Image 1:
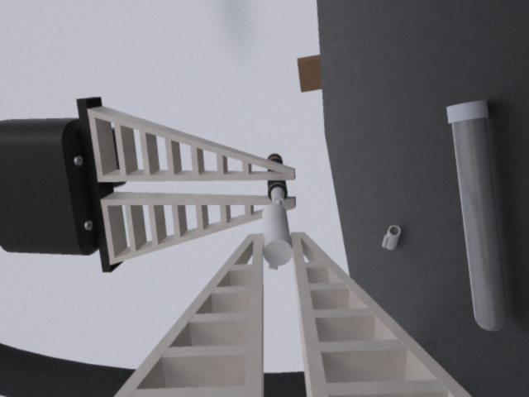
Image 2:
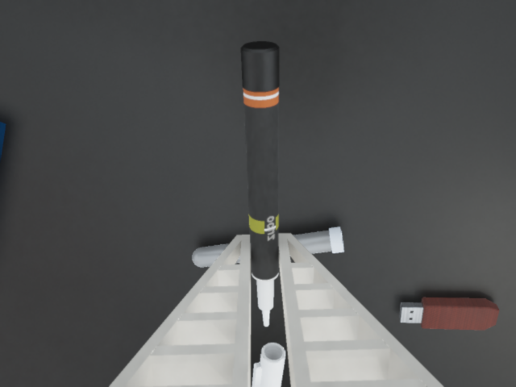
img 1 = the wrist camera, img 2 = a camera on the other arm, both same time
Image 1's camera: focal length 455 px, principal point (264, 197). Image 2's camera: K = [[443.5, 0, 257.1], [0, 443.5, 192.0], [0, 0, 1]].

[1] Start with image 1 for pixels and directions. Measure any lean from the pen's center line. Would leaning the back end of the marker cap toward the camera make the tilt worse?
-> No
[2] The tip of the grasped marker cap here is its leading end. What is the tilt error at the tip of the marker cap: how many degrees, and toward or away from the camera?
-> 5.1° toward the camera
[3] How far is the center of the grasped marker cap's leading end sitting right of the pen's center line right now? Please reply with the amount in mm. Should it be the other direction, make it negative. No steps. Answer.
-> -2.1
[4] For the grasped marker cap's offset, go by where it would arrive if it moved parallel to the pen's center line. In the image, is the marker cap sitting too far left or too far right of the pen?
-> Left
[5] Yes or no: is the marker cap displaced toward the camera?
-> Yes
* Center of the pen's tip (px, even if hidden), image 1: (279, 210)
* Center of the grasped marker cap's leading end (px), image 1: (274, 214)
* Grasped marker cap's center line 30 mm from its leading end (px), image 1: (277, 250)
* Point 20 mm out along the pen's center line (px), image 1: (280, 226)
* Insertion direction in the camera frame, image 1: [0.00, -0.28, 0.96]
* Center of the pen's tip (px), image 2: (266, 324)
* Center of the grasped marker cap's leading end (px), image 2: (273, 352)
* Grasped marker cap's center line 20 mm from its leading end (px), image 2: (269, 382)
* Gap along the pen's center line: 13.4 mm
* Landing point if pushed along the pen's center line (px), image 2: (273, 328)
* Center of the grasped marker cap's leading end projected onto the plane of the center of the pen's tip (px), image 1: (273, 204)
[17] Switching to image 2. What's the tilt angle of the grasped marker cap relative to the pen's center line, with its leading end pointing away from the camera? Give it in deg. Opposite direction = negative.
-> -0.8
